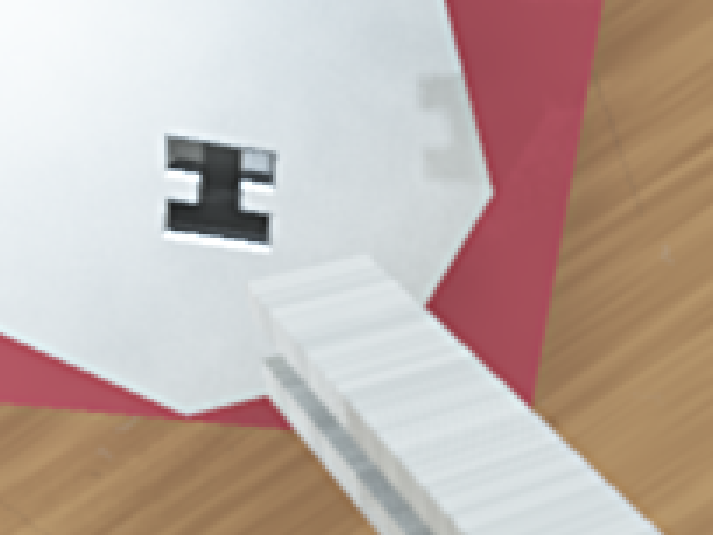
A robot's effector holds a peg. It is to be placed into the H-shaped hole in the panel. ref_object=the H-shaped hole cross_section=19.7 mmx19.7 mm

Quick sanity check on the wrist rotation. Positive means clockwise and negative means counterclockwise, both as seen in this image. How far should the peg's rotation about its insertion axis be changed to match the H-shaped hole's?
14.1°

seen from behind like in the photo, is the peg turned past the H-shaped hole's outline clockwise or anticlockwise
anticlockwise

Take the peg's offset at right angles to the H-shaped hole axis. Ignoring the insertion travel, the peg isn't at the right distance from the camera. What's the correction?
Move it farther from the camera.

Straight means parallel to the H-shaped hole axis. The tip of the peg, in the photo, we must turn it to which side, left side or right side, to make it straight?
right

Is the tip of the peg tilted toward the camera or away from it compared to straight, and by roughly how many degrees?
Toward the camera, 2.2°

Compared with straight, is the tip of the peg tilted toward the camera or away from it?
The tip is tilted 2.2° toward the camera.

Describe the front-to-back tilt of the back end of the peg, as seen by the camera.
Leaning away from the camera

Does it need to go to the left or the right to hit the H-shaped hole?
left

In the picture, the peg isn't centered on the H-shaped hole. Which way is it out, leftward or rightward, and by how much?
Rightward, 15.6 mm
